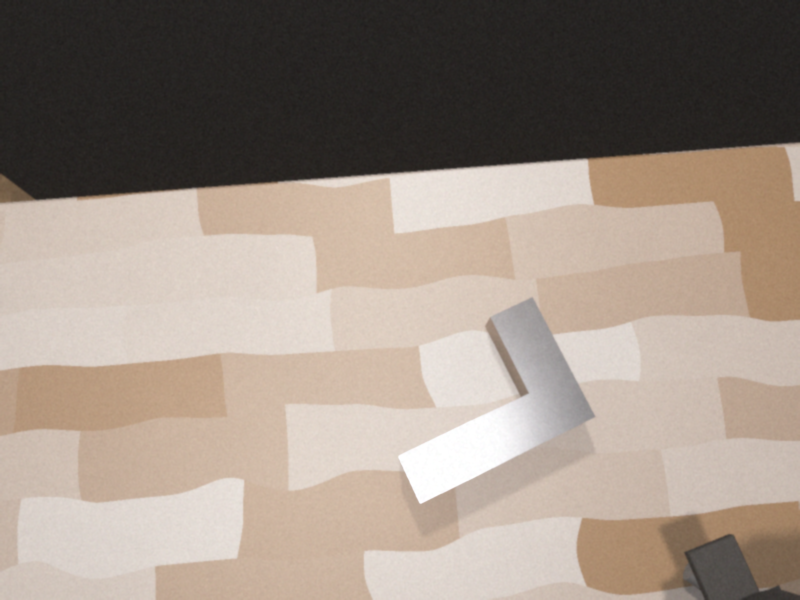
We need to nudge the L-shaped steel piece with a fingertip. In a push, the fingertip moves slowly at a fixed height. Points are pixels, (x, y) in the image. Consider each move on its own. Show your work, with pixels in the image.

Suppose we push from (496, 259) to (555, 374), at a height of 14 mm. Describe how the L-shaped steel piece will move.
Center of mass: (504, 409)
Looking along the push, its line passes 37 mm left of the center of mass.
Pushing on the left turns it clockwise.
Answer: It slides, and turns clockwise by about 25° (seen from above).

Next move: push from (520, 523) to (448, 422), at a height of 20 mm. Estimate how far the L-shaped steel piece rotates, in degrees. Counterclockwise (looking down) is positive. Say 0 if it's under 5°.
Center of mass: (504, 409)
Looking along the push, its line passes 32 mm left of the center of mass.
Pushing on the left turns it clockwise.
Answer: -34

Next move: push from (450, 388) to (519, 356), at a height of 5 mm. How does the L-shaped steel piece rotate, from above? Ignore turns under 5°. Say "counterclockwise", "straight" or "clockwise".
Center of mass: (504, 409)
Looking along the push, its line passes 26 mm left of the center of mass.
Pushing on the left turns it clockwise.
Answer: clockwise
